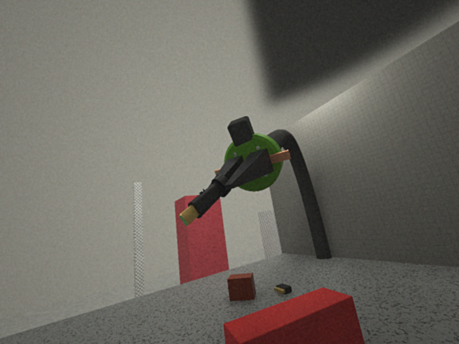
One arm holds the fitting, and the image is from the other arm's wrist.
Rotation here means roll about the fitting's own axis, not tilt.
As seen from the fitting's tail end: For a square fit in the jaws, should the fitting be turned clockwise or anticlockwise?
Anticlockwise
